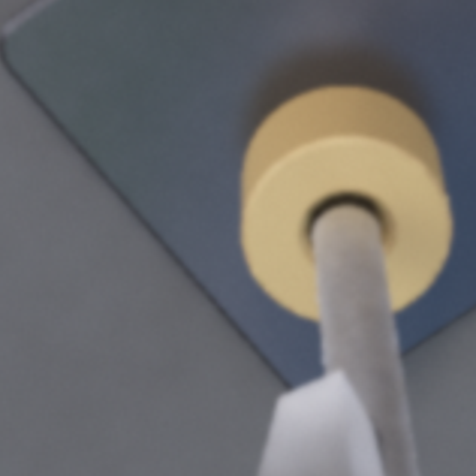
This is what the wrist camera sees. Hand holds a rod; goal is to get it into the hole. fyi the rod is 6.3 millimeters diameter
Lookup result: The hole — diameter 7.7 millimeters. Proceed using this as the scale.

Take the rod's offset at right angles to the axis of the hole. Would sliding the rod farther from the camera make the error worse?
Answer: No
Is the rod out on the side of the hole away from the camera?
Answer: No
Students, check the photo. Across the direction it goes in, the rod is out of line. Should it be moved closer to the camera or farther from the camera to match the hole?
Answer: Farther
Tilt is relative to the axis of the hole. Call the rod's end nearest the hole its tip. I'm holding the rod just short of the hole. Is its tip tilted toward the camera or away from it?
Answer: Toward the camera.
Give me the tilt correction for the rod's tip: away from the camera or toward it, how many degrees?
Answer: Away from the camera, 3°
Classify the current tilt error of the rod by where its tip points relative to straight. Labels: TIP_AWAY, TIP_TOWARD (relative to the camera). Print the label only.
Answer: TIP_TOWARD
